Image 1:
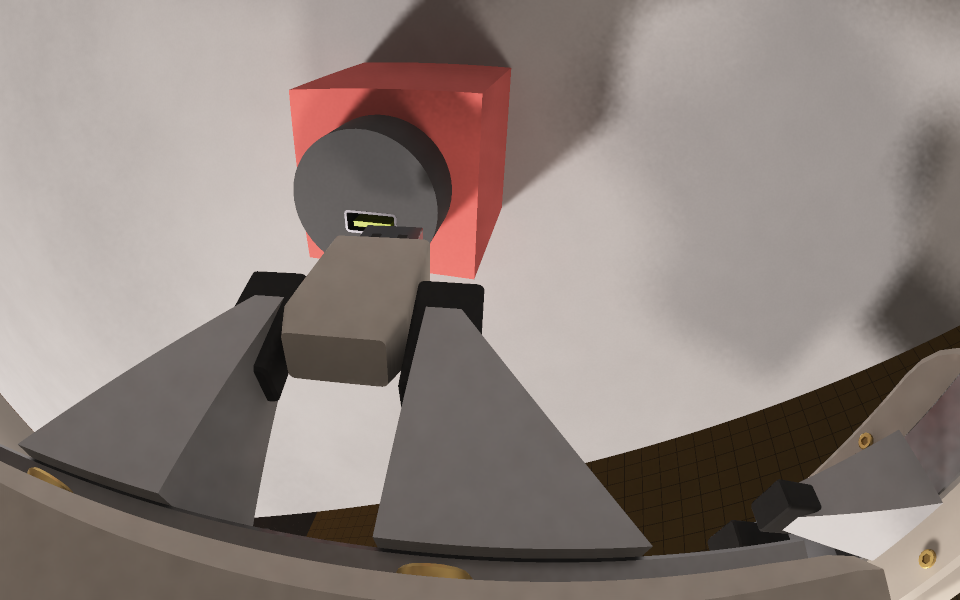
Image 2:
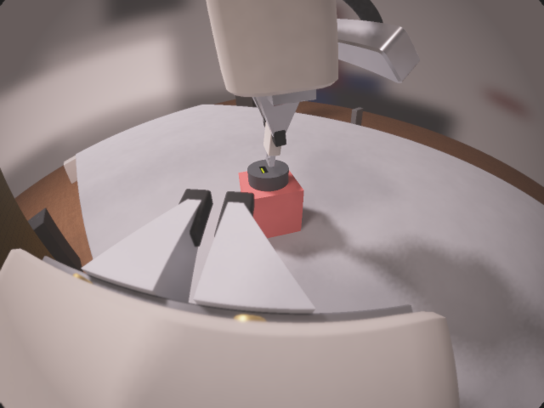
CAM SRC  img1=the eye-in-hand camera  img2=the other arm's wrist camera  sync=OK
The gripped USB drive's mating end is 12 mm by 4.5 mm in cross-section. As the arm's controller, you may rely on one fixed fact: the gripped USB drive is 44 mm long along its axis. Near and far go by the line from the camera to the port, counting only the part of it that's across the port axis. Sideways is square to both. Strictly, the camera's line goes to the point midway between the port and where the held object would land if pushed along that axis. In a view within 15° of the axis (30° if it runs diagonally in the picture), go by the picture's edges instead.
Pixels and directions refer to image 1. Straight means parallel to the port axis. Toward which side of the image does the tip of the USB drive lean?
Left
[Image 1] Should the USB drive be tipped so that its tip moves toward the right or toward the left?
Its tip should move toward the right.
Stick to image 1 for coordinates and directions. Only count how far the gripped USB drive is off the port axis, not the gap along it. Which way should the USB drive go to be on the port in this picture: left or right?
left
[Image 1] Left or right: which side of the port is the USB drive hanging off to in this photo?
right
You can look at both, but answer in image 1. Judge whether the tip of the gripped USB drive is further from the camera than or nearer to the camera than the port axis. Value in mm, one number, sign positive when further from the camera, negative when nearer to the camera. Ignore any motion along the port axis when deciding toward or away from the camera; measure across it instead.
-8.9
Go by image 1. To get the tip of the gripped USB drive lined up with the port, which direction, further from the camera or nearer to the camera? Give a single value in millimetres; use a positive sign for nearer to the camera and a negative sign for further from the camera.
-8.9
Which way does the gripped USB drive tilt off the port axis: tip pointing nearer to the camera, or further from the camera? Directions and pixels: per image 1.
further
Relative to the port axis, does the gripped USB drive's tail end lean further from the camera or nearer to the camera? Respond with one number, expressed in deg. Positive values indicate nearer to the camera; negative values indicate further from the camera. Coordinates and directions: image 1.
10.1
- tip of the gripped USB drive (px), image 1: (395, 235)
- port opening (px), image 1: (370, 223)
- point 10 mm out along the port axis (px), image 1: (353, 243)
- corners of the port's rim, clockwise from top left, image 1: (346, 212), (393, 216), (394, 234), (348, 229)
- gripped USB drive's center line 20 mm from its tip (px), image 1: (373, 278)
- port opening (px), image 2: (263, 169)
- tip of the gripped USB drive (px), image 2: (269, 163)
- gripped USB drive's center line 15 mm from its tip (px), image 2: (271, 147)
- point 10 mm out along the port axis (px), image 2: (263, 159)
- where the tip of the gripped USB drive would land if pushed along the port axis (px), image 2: (270, 174)
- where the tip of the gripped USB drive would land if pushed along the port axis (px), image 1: (410, 214)
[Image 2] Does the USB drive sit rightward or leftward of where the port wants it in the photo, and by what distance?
Rightward, 5.5 mm
